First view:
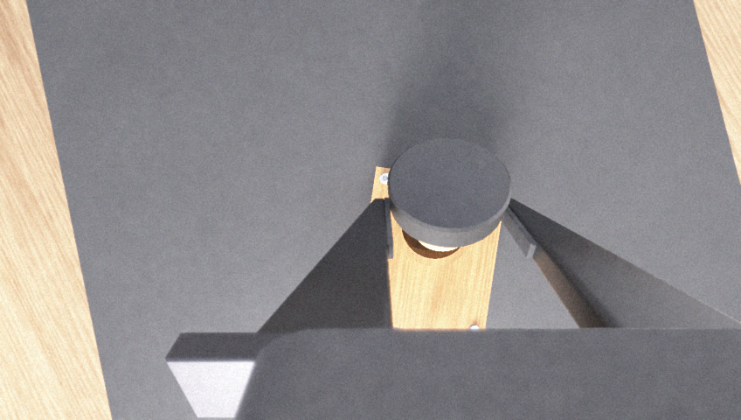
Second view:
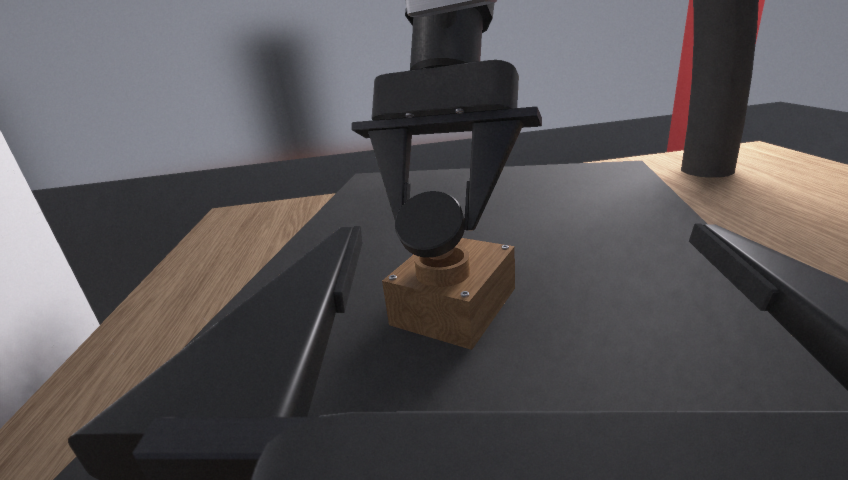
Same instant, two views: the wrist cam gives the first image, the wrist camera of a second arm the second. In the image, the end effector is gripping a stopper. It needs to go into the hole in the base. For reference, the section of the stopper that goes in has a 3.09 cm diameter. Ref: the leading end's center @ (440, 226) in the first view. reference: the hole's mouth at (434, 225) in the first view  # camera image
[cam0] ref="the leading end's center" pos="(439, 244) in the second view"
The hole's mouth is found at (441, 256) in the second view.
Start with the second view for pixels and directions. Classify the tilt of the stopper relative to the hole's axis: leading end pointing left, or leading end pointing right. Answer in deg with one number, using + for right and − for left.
10
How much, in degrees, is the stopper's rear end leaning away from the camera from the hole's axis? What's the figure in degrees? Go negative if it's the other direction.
-33
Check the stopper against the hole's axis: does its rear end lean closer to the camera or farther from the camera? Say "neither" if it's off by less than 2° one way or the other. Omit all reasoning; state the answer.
Closer
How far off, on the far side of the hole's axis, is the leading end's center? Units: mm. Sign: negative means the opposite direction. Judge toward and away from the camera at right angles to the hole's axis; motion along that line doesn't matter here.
0
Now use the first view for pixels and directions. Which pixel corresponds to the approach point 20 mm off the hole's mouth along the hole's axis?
(441, 228)
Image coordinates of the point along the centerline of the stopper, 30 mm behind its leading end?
(447, 183)
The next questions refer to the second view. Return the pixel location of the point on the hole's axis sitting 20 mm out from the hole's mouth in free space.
(439, 229)
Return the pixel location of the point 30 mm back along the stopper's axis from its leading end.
(428, 220)
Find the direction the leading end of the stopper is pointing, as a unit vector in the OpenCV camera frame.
[0.24, 0.49, 0.84]
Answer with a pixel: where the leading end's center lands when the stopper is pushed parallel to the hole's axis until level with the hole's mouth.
(440, 256)
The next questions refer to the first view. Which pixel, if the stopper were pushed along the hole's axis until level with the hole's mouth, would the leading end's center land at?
(436, 225)
